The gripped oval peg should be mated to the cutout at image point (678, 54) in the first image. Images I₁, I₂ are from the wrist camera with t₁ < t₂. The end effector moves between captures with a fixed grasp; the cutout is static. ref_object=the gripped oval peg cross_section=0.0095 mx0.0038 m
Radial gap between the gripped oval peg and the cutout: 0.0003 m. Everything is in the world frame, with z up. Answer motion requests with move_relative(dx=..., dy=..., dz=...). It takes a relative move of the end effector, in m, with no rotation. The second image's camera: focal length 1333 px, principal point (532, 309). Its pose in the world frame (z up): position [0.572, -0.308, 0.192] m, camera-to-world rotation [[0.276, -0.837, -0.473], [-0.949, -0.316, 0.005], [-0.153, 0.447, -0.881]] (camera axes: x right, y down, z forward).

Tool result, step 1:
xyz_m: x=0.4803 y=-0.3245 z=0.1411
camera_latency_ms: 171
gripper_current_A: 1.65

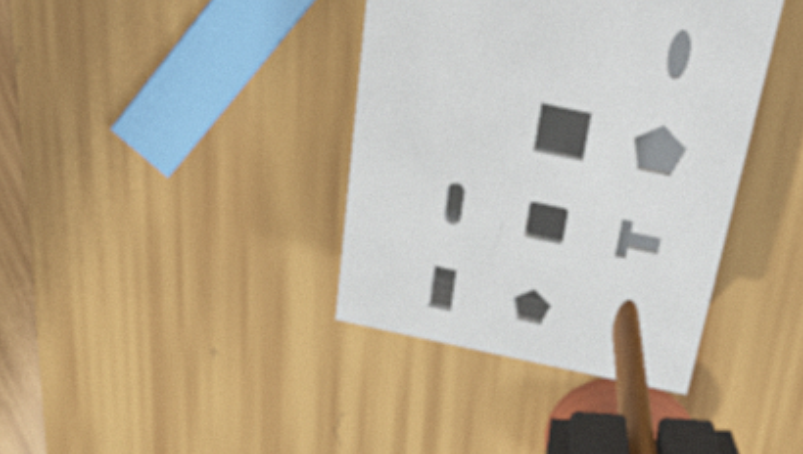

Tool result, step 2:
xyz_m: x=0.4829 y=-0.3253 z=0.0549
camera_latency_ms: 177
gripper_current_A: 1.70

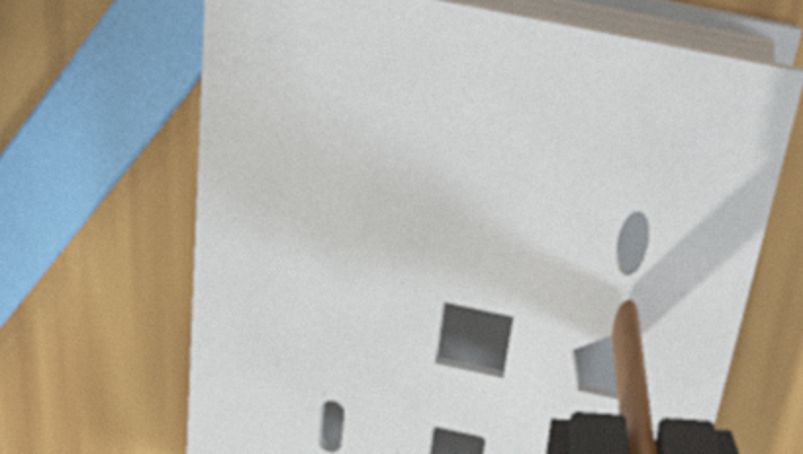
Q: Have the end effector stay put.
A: move_relative(dx=0.0000, dy=0.0000, dz=0.0000)

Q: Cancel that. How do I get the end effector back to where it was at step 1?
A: move_relative(dx=-0.0026, dy=0.0008, dz=0.0862)

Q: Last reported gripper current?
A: 1.70 A
